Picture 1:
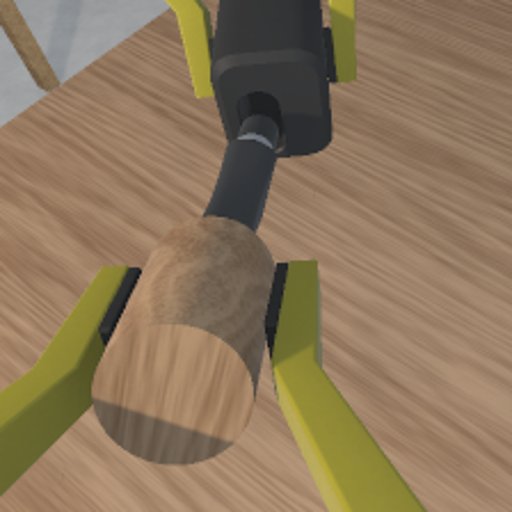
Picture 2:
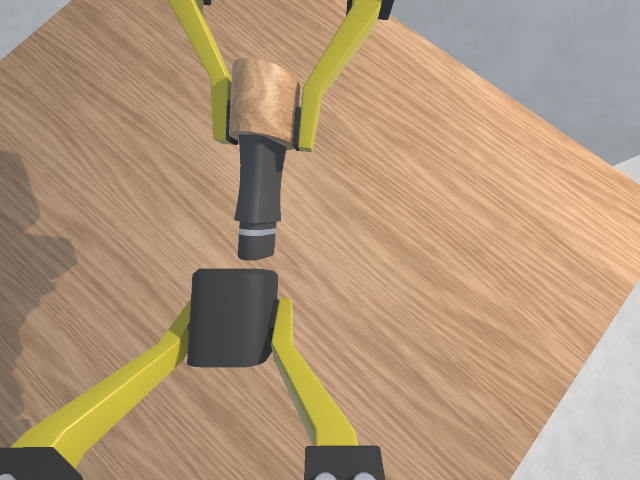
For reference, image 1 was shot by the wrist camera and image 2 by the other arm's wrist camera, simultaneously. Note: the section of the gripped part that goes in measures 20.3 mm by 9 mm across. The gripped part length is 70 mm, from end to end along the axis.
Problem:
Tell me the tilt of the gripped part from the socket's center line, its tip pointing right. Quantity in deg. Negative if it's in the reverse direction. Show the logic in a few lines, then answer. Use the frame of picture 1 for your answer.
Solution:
Tip at x=256, y=148
50 mm back along its center line: x=206, y=298
If it were straight, that would be at x=248, y=341
The difference has a component of 41.8 px left
At about 5.69 px/mm, that's 41.8 / 5.69 = 7.3 mm
Its back end leans asin(7.3 / 50) = 8° that way, so its tip points right
So: +8
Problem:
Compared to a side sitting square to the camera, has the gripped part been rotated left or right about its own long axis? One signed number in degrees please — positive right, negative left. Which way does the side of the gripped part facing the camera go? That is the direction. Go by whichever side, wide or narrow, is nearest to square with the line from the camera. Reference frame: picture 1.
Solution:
-5
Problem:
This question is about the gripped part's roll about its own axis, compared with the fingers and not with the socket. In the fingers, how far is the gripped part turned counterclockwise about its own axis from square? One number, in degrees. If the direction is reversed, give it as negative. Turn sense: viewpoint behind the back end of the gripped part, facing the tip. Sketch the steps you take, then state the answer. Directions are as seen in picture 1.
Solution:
Across its tip, its midline runs from x=238, y=144 to x=273, y=152
Square in the fingers, that would run from x=238, y=149 to x=273, y=148
So it's rolled about 18° clockwise
So: -18
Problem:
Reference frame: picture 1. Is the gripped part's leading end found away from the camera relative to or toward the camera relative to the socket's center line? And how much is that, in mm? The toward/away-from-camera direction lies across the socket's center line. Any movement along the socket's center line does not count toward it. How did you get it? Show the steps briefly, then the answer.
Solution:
Picture 1: tip at x=256, y=148, socket at x=262, y=124
Picture 2: tip at x=256, y=256, socket at x=250, y=270
Let g be the gap along the axis, d the offset away from picture 1's camera, and s the offset to the right in picture 1
s ≈ -1.4 mm
In picture 1 it looks 5.9 mm out along the axis: 0.7 g + 0.71 d = 5.9
In picture 2 it looks 5.9 mm out along the axis: 1.0 g - 0.02 d - 0.01 s = 5.9
Solving: g = 5.9 mm, d = 2.5 mm
So: 2.5 mm away
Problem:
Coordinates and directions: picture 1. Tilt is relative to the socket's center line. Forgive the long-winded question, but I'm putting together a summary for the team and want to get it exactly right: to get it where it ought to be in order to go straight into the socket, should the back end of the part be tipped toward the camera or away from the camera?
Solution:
Away
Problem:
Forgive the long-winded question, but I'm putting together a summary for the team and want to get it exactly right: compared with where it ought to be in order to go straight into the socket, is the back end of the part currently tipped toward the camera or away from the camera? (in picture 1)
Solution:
Toward
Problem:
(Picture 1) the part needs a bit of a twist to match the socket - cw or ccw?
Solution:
ccw
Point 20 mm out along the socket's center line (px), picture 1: x=261, y=186
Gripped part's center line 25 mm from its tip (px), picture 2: x=260, y=197
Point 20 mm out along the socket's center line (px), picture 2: x=252, y=222
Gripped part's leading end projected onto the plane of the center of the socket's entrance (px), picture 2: x=256, y=270
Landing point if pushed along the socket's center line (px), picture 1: x=257, y=131
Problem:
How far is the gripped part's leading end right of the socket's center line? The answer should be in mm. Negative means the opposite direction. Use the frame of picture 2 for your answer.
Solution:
+2.3
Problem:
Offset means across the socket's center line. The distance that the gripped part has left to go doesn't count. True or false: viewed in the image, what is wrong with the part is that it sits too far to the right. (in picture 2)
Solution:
True
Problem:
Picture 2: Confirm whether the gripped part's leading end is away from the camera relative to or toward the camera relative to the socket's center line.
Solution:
Away
